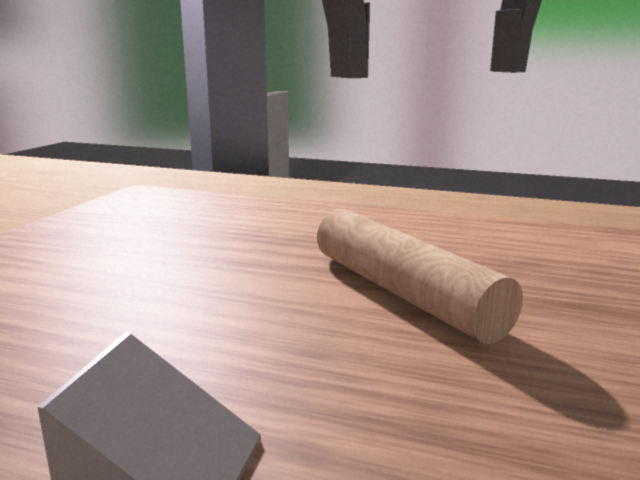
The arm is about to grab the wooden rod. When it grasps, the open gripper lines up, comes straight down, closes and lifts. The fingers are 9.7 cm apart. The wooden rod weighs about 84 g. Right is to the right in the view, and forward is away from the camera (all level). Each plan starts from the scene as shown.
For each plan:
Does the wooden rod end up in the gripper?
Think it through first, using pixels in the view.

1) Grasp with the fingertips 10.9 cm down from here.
Open fingertips: (352, 289) and (482, 256)
Their height above the table: 1.9 cm
Way in: clear.
The fingers overlap it by 1.6 cm from their tips.
Width at the pads: 3.4 cm
Once gripped, the pads press on it about 5° from head-on.
Weight: about 84 g
Center of mass: (405, 265), 1.6 cm horizontally from the middle of where it's gripped
The pads can hold that.
Answer: Yes

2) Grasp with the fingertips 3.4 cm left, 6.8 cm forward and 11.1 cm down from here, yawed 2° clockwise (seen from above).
Open fingertips: (293, 248) and (413, 226)
Their height above the table: 1.7 cm
Way in: clear.
The fingers overlap it by 1.8 cm from their tips.
Width at the pads: 3.4 cm
Once gripped, the pads press on it head-on.
Weight: about 84 g
Center of mass: (405, 265), 6.0 cm horizontally from the middle of where it's gripped
The pads can hold that.
Answer: Yes
